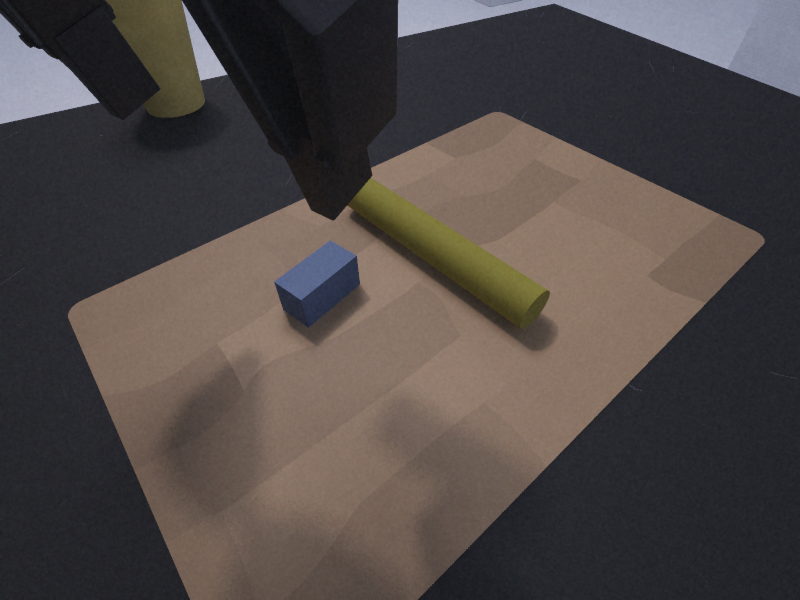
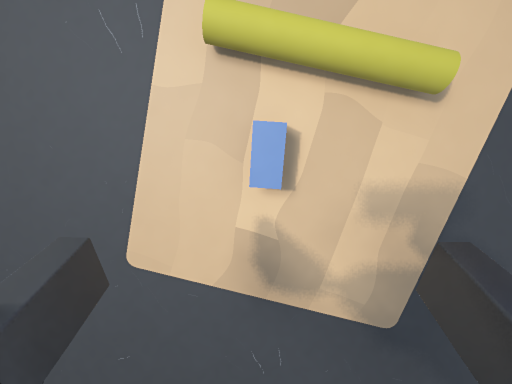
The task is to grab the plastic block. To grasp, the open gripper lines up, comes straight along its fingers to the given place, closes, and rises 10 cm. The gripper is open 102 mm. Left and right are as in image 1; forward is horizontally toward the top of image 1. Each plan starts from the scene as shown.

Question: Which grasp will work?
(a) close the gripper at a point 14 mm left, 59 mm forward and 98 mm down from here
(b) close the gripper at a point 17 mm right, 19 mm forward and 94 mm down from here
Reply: (b)

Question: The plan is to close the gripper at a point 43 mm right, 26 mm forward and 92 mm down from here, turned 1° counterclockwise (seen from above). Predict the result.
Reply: It's held firmly, and lifts cleanly.

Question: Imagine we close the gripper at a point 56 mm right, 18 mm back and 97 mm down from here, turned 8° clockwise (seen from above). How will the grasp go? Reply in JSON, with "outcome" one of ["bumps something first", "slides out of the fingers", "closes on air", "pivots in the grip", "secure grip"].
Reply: {"outcome": "bumps something first"}

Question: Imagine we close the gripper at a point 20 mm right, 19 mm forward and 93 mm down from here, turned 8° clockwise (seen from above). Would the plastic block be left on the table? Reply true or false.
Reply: false

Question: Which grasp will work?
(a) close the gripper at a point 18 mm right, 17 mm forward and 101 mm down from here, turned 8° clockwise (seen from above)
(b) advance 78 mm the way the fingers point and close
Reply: (a)

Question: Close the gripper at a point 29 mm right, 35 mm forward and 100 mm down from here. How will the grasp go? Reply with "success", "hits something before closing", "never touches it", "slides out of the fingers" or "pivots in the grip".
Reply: success

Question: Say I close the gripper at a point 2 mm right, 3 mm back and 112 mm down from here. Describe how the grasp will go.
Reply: A finger hits the table on the way in.

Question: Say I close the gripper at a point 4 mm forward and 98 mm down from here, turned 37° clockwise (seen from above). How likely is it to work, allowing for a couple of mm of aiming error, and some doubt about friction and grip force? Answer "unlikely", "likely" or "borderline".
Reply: borderline
